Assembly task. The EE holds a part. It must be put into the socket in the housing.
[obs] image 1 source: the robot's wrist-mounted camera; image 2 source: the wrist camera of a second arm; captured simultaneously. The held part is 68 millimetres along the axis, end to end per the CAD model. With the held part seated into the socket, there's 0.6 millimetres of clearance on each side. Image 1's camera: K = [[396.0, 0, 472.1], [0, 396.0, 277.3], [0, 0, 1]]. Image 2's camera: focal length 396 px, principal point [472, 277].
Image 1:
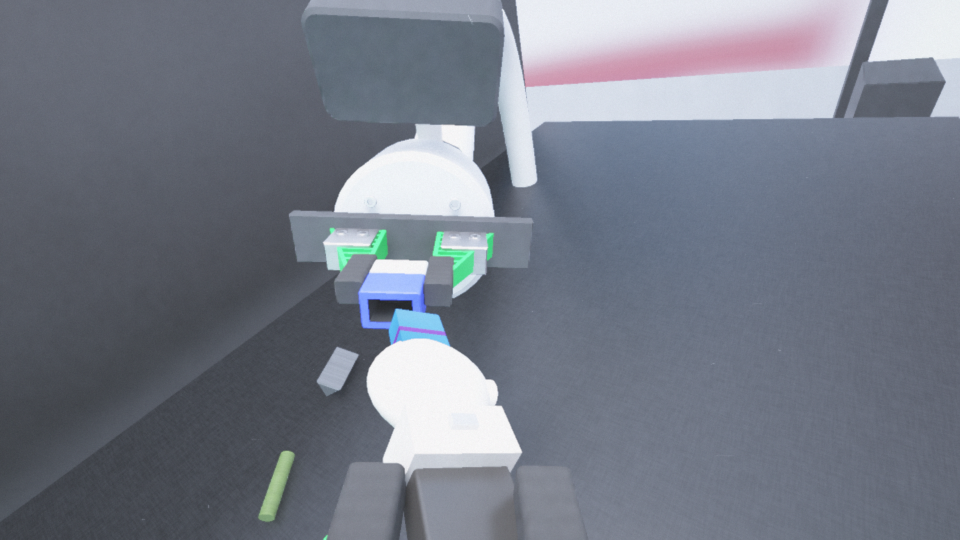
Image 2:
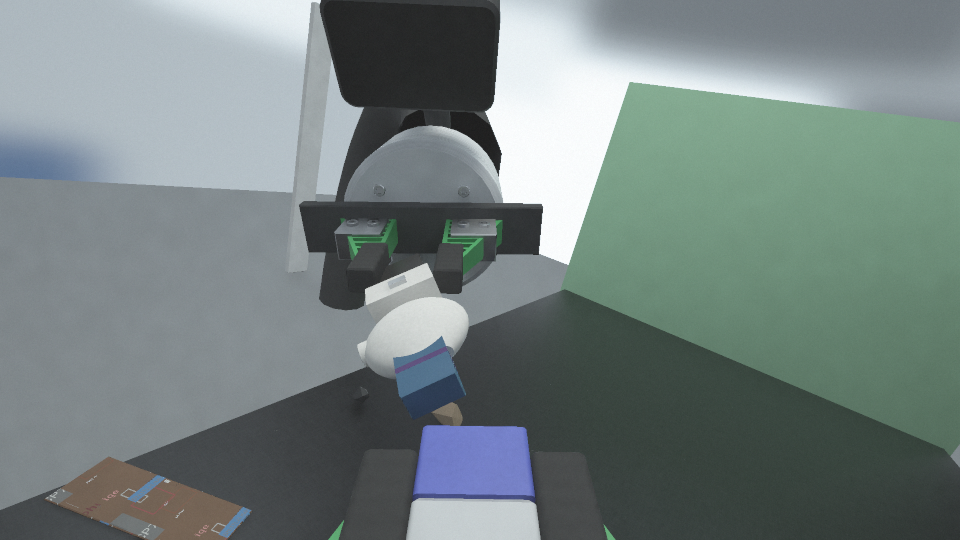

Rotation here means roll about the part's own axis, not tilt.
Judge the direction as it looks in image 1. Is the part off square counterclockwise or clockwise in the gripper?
clockwise
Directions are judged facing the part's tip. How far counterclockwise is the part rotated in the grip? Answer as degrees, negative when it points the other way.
19
